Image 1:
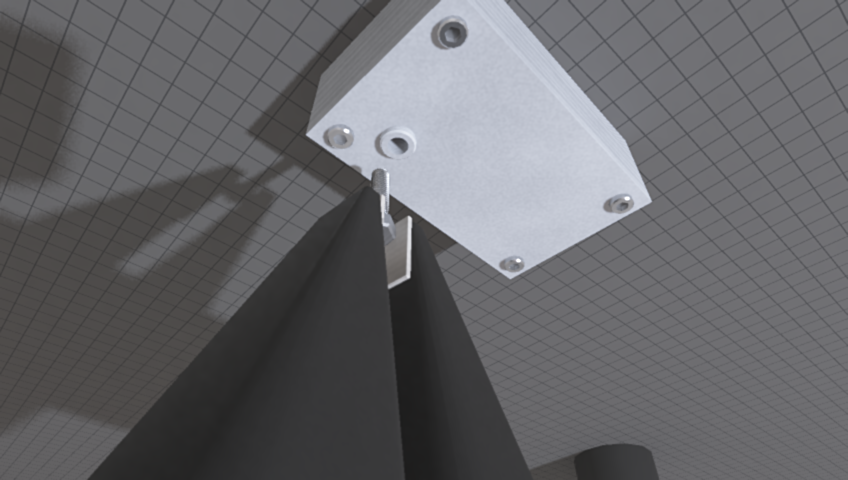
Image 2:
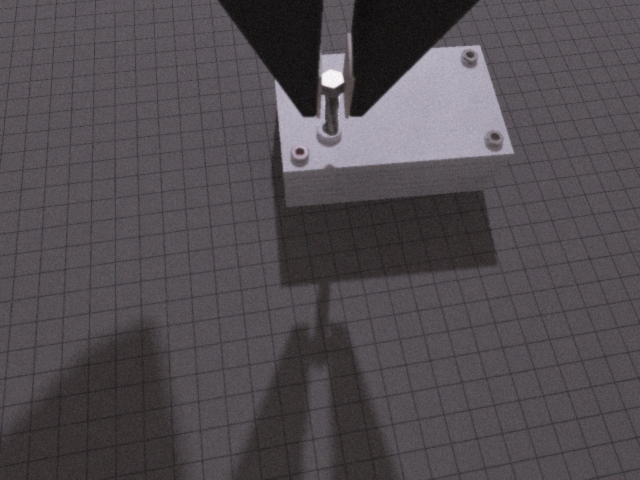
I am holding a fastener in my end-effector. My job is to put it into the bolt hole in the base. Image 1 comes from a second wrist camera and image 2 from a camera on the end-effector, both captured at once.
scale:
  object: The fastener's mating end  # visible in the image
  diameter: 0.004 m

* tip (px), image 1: (380, 174)
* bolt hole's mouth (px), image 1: (398, 146)
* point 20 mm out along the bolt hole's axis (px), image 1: (394, 209)
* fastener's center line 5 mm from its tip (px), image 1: (379, 188)
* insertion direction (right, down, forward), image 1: [0.00, -0.74, 0.67]
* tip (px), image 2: (331, 131)
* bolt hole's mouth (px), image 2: (329, 127)
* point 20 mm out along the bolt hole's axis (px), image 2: (333, 83)
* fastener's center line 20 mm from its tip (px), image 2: (331, 78)
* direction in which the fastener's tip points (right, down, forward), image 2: [0.03, 0.44, 0.90]
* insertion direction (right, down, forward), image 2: [-0.04, 0.36, 0.93]
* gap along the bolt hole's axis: 5.5 mm
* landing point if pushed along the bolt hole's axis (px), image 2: (330, 141)
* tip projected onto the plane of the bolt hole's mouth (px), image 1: (382, 158)

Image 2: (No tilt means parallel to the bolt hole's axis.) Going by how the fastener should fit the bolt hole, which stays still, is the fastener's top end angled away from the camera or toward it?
The top end is angled 5 degrees away from the camera.

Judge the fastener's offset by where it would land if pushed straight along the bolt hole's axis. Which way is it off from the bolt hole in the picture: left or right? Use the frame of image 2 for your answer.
Right

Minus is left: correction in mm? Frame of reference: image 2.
-0.9 mm

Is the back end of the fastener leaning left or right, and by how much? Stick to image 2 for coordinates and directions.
Left, 4°

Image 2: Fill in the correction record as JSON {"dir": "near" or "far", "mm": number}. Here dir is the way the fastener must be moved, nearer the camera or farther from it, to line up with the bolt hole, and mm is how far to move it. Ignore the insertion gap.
{"dir": "far", "mm": 5.0}

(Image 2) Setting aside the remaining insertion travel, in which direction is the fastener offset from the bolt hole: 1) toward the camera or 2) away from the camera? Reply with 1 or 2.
1
